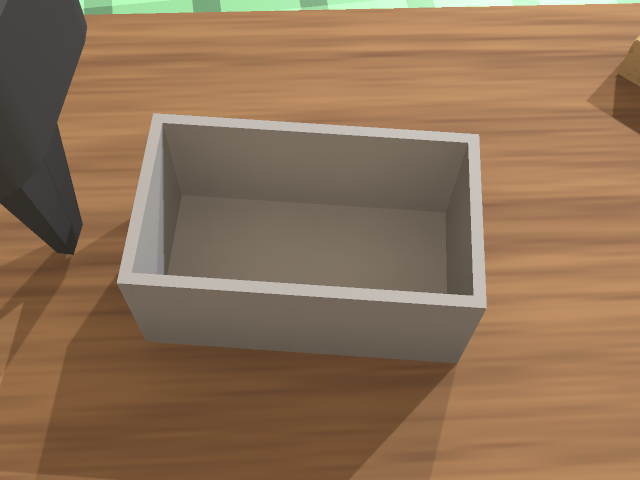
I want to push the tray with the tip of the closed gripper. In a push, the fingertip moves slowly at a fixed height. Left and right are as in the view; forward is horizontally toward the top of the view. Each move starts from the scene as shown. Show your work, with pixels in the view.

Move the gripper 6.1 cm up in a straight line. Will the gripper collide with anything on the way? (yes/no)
Path of the gripper's tip: (71, 240) to (20, 150)
Height above the table: 0.5 cm to 6.5 cm
Nothing is in the way.
Answer: no

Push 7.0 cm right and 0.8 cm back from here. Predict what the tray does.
Center of mass: (308, 247)
Path: (71, 240) to (249, 259)
The line of the push goes through the center of mass.
That leaves almost no lever to turn it.
Answer: It slides along with almost no turn.

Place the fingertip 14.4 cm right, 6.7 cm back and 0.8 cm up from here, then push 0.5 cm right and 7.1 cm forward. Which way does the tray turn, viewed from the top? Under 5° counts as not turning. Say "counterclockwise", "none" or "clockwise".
Center of mass: (308, 247)
Path: (453, 404) to (450, 225)
Looking along the push, its line passes 5.4 cm right of the center of mass.
Pushing on the right turns it counterclockwise.
Answer: counterclockwise

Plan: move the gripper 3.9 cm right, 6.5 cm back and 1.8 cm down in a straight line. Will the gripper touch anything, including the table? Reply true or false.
Path of the gripper's tip: (71, 240) to (162, 415)
Height above the table: 0.5 cm to -1.3 cm
After 2.1 cm, a finger hits the table at (104, 274).
Answer: true

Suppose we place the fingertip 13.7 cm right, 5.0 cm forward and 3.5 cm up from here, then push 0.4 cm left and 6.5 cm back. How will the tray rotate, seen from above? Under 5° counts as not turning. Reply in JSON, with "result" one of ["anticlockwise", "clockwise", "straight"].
Center of mass: (308, 247)
Path: (422, 87) to (422, 234)
Looking along the push, its line passes 4.0 cm left of the center of mass.
Pushing on the left turns it clockwise.
Answer: {"result": "clockwise"}

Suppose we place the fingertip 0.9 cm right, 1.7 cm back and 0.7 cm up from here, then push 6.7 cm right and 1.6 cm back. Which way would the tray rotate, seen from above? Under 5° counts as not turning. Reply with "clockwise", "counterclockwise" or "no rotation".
Center of mass: (308, 247)
Path: (82, 270) to (259, 312)
Looking along the push, its line passes 2.6 cm right of the center of mass.
Pushing on the right turns it counterclockwise.
Answer: counterclockwise
